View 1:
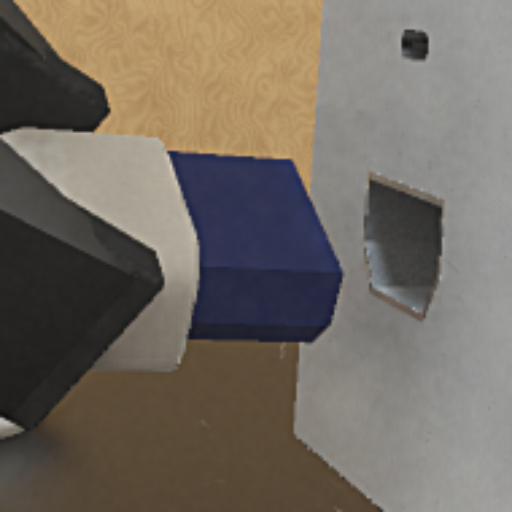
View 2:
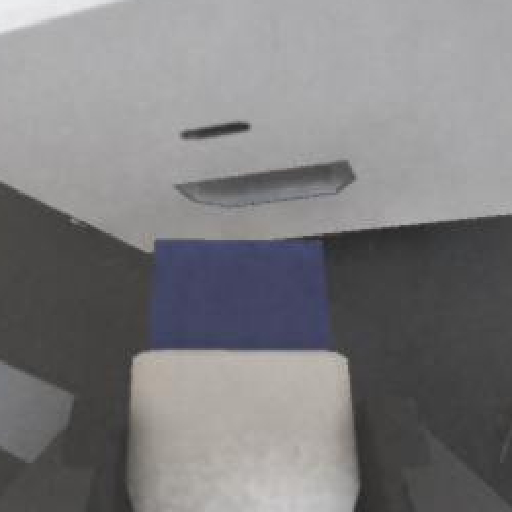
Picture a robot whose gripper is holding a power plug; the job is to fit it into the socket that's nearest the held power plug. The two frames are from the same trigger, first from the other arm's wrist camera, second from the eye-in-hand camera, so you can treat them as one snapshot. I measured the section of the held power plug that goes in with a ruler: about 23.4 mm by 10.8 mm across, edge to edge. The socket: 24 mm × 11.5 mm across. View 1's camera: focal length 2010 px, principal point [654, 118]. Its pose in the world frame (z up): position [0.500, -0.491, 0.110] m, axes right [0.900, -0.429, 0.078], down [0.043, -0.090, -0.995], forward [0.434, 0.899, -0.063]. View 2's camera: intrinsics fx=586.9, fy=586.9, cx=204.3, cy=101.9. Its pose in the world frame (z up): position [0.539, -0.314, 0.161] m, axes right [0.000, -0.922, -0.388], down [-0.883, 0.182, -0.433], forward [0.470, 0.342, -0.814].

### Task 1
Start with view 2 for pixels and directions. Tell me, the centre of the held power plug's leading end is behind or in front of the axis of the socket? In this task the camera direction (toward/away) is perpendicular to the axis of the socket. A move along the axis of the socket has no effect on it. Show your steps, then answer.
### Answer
View 2: leading end at [235, 249], socket at [268, 187]
View 1: leading end at [307, 257], socket at [400, 246]
Let g be the gap along the axis, d the offset away from view 2's camera, and s the offset to the right in view 2
s ≈ -5.2 mm
In view 2 it looks 8.9 mm out along the axis: 0.94 g + 0.34 d + 0.01 s = 8.9
In view 1 it looks 1.4 mm across the axis (down is positive): 0.9 d + 0.44 s = 1.4
Solving: g = 8.0 mm, d = 4.1 mm
Answer: Behind
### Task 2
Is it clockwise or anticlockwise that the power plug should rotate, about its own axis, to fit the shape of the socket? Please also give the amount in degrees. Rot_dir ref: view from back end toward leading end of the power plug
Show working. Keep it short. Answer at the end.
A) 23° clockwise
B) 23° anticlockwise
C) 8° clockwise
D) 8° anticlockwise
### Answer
Across its leading end, its midline runs from [156, 249] to [314, 249]
Matched to the socket, that would run from [164, 257] to [313, 240]
So it's rolled about 23° clockwise
Answer: B
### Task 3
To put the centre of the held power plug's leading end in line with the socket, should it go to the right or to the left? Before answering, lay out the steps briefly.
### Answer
Leading end at [235, 249], socket at [268, 187]
Gap along the axis ≈ 8.1 mm
Pushed straight in, it lands at [234, 197]
Its miss has a component of 34.3 px to the left
Scale that way ≈ 6.62 px/mm
Offset = 34.3 / 6.62 = 5.2 mm
Answer: Right
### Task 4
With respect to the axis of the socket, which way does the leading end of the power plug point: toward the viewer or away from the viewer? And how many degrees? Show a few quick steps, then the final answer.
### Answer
If it were straight, the power plug would be seen about 76° from end-on
It's seen about 74° from end-on
Its back end leans 76 - 74 = 2° toward the viewer, so its leading end points away from the viewer
Answer: 2° away
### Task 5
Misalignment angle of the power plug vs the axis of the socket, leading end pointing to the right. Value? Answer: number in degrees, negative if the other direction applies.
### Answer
0
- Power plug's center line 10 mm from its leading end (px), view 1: [215, 253]
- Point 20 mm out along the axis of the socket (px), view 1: [211, 243]
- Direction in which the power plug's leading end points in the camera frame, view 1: [0.89, 0.08, 0.45]
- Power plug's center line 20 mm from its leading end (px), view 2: [239, 400]
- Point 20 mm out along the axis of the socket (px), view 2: [276, 331]
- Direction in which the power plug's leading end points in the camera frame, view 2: [0.00, -0.86, 0.50]
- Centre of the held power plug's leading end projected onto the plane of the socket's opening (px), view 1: [380, 258]
